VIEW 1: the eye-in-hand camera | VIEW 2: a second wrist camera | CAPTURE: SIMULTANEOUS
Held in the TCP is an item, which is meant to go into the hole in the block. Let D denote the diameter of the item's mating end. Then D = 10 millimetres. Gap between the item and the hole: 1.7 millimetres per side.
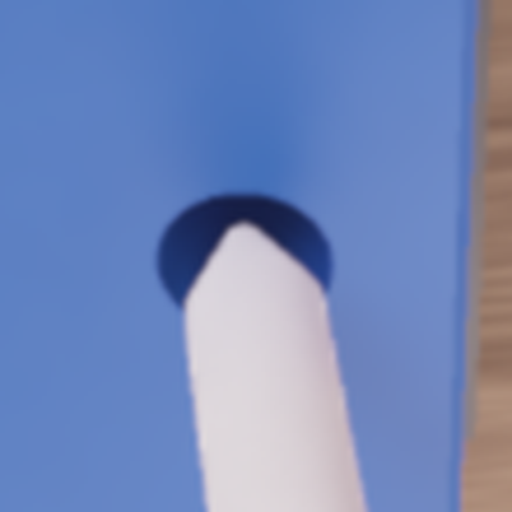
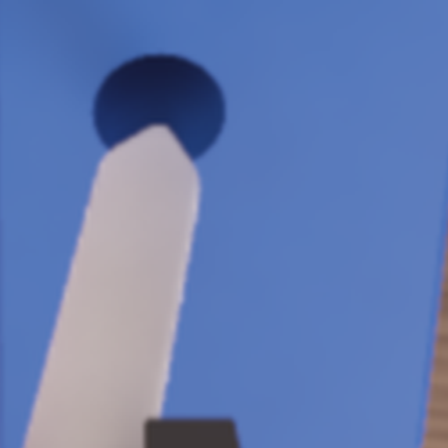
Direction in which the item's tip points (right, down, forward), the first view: [-0.18, -0.60, 0.78]
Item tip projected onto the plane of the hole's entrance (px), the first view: (243, 237)
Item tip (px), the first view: (243, 239)
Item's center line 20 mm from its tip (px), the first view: (271, 411)
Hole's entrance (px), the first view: (245, 264)
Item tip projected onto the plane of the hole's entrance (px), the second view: (158, 134)
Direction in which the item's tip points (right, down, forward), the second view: [0.10, -0.50, 0.86]
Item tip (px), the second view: (159, 136)

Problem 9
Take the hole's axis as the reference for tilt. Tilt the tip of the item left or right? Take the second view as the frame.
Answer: Left

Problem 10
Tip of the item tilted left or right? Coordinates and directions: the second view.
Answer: Right
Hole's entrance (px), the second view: (159, 112)
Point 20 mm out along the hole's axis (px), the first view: (230, 440)

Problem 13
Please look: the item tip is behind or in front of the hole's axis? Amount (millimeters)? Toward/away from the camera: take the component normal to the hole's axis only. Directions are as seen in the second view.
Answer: 2.5 mm behind

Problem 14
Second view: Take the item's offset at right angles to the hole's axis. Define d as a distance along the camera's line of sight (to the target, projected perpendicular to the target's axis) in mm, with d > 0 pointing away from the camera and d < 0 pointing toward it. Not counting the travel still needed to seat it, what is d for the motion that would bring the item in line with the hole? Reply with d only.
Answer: -2.5
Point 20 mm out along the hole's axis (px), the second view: (165, 224)
